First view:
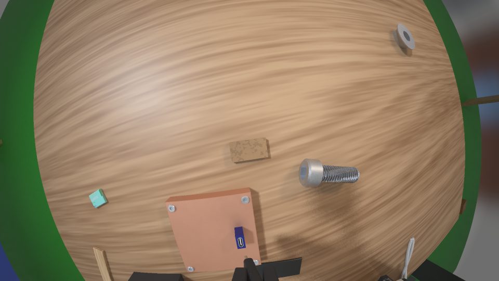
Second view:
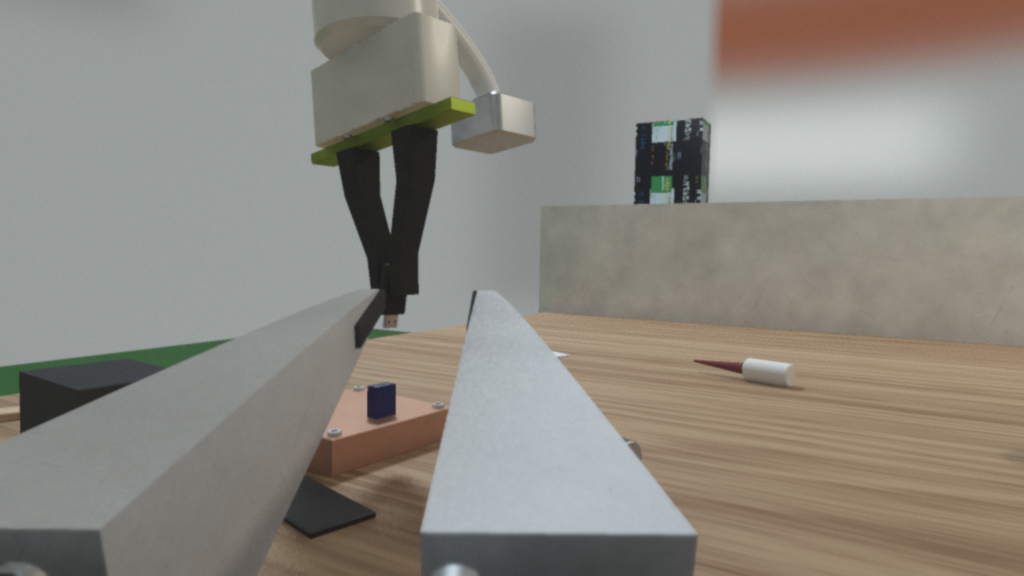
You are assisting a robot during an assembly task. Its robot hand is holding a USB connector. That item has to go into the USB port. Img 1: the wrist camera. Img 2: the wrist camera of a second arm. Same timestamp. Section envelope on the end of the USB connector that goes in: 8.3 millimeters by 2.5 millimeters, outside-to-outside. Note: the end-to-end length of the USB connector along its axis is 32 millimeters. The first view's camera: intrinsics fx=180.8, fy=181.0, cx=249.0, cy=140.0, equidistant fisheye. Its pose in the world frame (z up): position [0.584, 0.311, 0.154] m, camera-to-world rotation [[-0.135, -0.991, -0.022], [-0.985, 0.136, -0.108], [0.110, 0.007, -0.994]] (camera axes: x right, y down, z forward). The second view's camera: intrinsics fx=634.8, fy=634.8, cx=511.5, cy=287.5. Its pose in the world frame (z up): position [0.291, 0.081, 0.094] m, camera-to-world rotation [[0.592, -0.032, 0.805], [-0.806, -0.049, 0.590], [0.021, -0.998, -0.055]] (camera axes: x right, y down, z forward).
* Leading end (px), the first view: [245, 260]
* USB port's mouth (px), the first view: [240, 242]
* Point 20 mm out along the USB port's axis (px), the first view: [242, 256]
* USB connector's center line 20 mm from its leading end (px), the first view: [253, 279]
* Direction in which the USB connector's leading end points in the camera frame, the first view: [-0.24, 0.01, 0.97]
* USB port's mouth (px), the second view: [381, 384]
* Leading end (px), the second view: [389, 327]
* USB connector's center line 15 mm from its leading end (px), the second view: [392, 297]
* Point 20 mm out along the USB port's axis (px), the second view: [382, 344]
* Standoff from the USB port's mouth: 28.3 mm
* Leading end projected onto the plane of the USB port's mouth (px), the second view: [389, 384]
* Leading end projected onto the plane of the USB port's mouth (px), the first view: [242, 238]
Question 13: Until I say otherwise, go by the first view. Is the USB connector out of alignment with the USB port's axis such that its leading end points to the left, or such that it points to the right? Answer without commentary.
Left
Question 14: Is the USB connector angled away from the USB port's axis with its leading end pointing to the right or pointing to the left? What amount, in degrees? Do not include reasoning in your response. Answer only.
Left, 8°
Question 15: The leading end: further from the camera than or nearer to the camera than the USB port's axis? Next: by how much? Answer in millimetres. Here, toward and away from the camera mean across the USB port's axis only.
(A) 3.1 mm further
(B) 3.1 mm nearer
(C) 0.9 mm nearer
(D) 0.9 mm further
B
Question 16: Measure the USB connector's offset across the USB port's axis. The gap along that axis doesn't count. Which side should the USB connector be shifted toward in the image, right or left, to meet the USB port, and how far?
Left, 1.8 mm
